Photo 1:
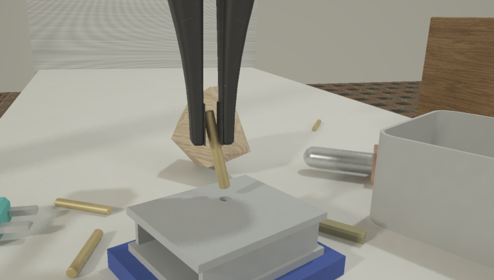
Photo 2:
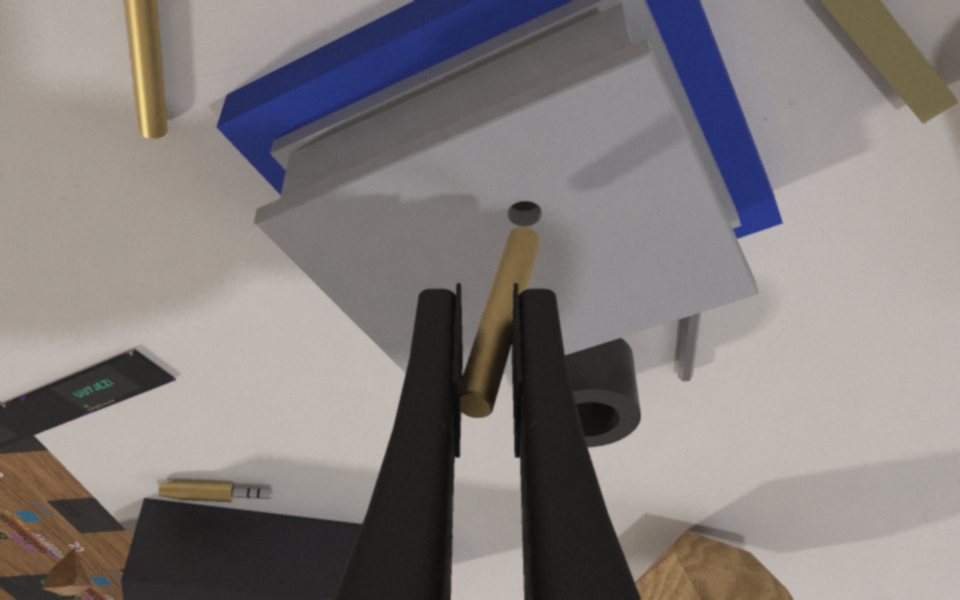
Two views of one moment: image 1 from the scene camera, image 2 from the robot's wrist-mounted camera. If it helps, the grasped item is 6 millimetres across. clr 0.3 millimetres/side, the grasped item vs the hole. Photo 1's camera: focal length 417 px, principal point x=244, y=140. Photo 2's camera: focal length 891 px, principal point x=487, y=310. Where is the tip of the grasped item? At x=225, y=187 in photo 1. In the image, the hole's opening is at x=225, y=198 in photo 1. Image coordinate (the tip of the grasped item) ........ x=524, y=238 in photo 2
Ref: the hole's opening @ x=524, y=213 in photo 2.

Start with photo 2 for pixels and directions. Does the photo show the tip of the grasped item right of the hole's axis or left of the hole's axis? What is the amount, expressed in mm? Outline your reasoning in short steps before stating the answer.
Tip at x=524, y=238, hole at x=524, y=213
Gap along the axis ≈ 6.8 mm
Pushed straight in, it lands at x=523, y=213
Its miss has a component of 1.2 px left
Scale that way ≈ 5.25 px/mm
Offset = 1.2 / 5.25 = 0.2 mm
Answer: left, 0.2 mm
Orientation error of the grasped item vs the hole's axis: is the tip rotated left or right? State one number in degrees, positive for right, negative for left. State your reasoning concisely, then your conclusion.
Tip at x=524, y=238
30 mm back along its center line: x=490, y=349
If it were straight, that would be at x=529, y=368
The difference has a component of 37.5 px left
At about 6.15 px/mm, that's 37.5 / 6.15 = 6.1 mm
Its back end leans asin(6.1 / 30) = 12° that way, so its tip points right
Answer: 12
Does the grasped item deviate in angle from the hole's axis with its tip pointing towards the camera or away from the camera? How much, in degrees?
away, 8°
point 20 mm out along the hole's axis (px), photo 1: x=225, y=164
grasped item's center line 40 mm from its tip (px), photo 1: x=208, y=116
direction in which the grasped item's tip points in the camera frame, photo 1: [0.20, 0.96, 0.19]
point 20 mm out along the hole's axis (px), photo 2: x=527, y=292
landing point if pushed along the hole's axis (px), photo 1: x=224, y=198
